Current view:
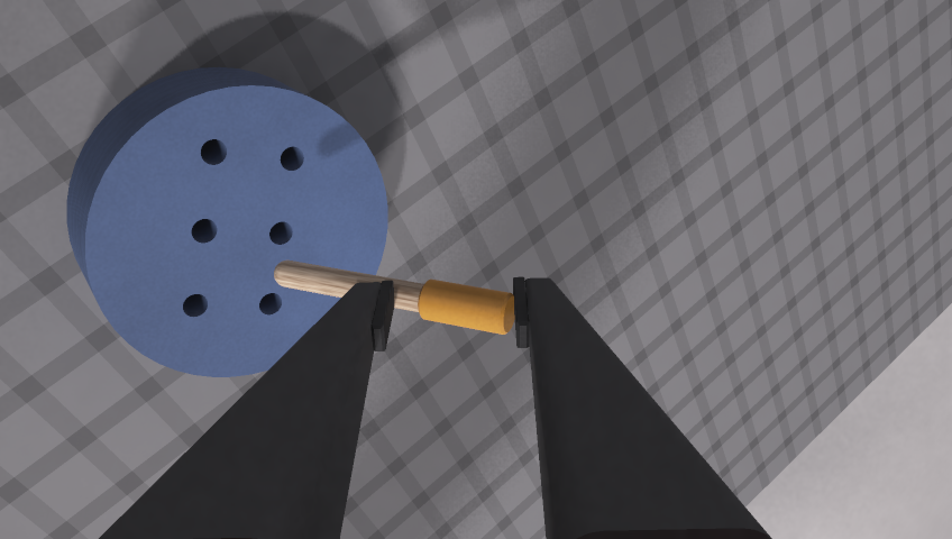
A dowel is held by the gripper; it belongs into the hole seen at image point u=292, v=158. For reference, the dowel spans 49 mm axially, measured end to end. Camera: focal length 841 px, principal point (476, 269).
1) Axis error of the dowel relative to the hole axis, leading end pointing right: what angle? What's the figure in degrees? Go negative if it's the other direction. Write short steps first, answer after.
Leading end at (276, 271)
30 mm back along its center line: (412, 296)
If it were straight, that would be at (339, 334)
The difference has a component of 89.7 px right
At about 5.26 px/mm, that's 89.7 / 5.26 = 17.1 mm
Its back end leans asin(17.1 / 30) = 35° that way, so its leading end points left
=> -35

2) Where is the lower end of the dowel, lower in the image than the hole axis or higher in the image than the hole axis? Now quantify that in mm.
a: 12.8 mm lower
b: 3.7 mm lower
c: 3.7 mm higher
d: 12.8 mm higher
a

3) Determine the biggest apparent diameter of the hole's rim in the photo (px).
25 px

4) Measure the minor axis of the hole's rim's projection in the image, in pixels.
23 px

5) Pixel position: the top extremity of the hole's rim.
(291, 146)

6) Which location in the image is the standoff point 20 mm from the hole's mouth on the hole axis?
(327, 183)

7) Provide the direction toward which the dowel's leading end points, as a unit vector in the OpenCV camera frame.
[-0.92, -0.15, 0.36]

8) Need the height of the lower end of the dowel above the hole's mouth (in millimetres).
29.2 mm

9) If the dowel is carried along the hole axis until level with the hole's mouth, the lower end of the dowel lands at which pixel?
(230, 225)
